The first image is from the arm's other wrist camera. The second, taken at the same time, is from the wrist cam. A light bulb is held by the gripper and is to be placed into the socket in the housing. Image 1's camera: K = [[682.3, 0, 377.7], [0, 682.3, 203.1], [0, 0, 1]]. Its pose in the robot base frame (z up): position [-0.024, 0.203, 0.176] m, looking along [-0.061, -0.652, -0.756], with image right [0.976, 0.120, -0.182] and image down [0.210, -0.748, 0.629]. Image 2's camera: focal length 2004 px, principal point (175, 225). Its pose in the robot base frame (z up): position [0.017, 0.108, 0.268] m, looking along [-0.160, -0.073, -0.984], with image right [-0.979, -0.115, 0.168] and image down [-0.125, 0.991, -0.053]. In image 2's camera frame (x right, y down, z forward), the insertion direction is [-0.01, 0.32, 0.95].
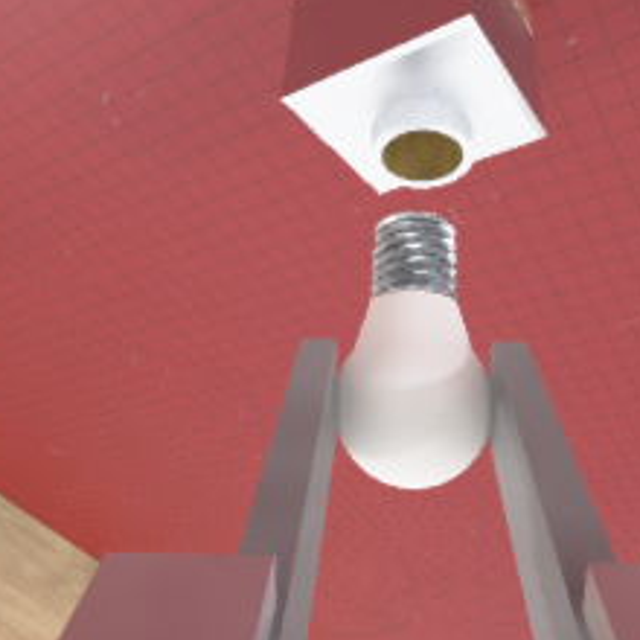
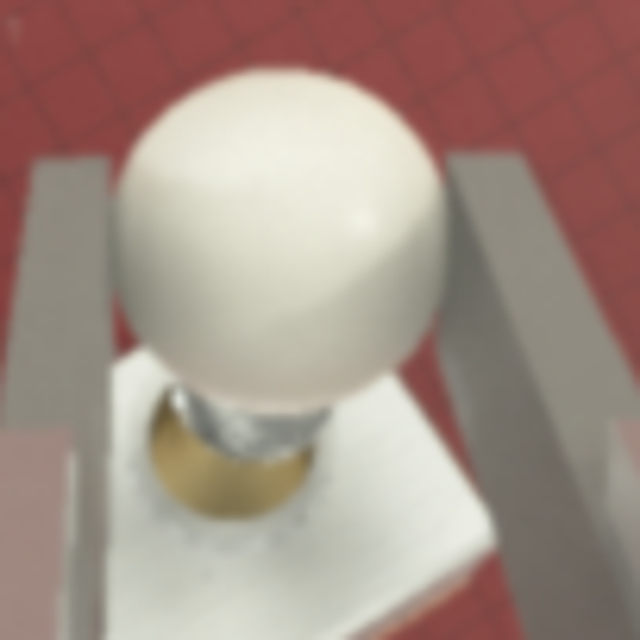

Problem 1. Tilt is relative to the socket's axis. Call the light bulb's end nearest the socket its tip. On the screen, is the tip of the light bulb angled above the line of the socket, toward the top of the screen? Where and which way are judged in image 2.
No
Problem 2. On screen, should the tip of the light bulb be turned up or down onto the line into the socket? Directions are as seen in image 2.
up
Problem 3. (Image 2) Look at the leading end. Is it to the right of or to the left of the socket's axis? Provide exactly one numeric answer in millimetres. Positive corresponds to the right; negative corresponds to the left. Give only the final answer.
2
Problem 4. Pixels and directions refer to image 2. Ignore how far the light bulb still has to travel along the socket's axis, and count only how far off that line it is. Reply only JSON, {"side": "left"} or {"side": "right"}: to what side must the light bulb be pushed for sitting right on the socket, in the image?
{"side": "left"}
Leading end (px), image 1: (414, 229)
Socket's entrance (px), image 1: (422, 157)
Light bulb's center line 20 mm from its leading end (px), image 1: (413, 322)
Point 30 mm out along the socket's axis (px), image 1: (424, 278)
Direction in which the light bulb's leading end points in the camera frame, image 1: [0.04, -0.87, 0.48]
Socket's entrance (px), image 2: (232, 437)
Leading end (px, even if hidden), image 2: (255, 385)
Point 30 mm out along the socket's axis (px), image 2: (242, 368)
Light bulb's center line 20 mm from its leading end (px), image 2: (267, 310)
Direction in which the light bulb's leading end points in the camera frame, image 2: [-0.02, 0.41, 0.91]
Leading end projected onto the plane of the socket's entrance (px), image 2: (247, 425)
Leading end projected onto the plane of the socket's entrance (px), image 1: (413, 161)
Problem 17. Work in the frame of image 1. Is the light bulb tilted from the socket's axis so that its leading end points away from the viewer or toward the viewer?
Toward
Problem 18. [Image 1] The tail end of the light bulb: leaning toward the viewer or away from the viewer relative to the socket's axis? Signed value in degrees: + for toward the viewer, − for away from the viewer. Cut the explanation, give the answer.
-5.7
